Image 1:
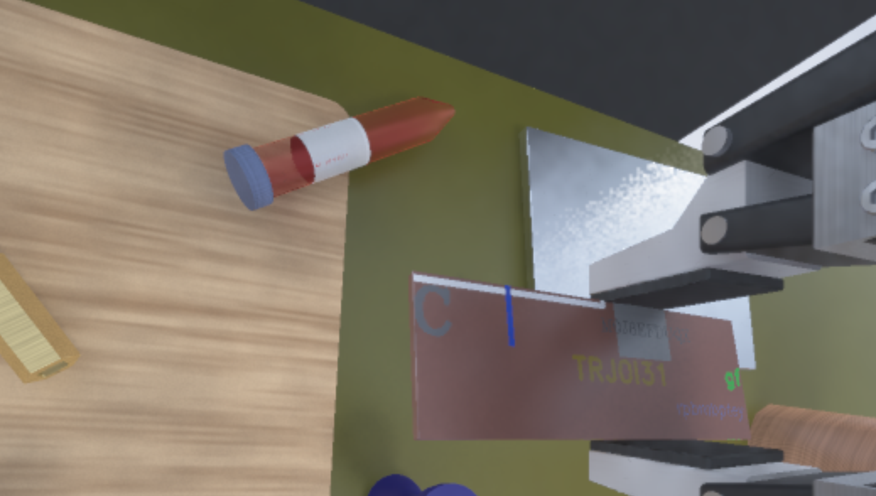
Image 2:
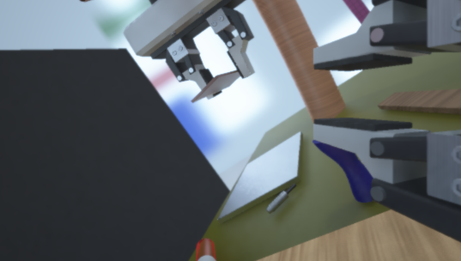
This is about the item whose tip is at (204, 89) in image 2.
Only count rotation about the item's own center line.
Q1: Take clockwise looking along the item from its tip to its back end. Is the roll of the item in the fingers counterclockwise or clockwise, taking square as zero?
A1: Counterclockwise
